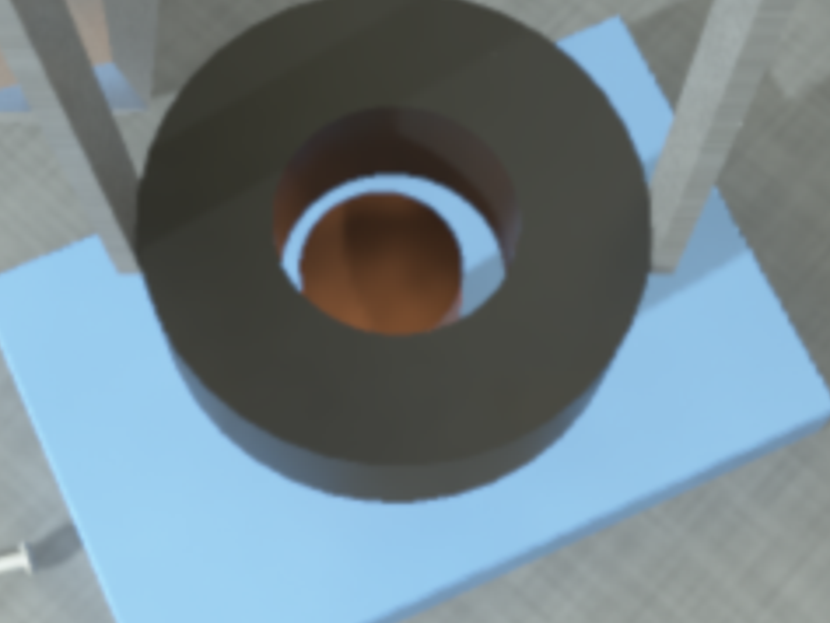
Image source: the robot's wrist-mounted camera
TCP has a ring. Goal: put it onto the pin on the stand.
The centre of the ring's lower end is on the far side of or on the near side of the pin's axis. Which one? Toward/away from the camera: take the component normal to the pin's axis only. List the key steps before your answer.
Bottom at [393, 278], pin at [381, 266]
Gap along the axis ≈ 11.9 mm
Pushed straight on, it lands at [394, 312]
Its miss has a component of 46.7 px to the near side
Scale that way ≈ 6.17 px/mm
Offset = 46.7 / 6.17 = 7.6 mm
Answer: near side

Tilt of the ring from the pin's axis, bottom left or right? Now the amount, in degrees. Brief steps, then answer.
Bottom at [393, 278]
10 mm back along its center line: [394, 246]
If it were straight, that would be at [391, 246]
The difference has a component of 3.1 px right
At about 7.48 px/mm, that's 3.1 / 7.48 = 0.4 mm
Its upper end leans asin(0.4 / 10) = 2° that way, so its bottom points left
Answer: 2° left

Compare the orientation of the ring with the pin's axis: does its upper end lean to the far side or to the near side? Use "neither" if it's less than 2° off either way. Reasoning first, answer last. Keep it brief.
If it were straight, the ring would be seen about 25° from end-on
It's seen about 25° from end-on
Its upper end leans 25 - 25 = 0°
Answer: neither

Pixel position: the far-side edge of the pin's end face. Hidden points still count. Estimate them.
[377, 190]

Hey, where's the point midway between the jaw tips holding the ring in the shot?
[396, 237]

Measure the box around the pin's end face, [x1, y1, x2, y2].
[298, 190, 464, 344]

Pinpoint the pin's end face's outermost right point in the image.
[464, 262]

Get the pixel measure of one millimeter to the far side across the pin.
6.1

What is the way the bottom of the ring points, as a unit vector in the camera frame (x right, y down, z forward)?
[-0.04, 0.20, 0.98]

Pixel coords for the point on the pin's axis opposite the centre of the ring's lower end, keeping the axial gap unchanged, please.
[378, 229]
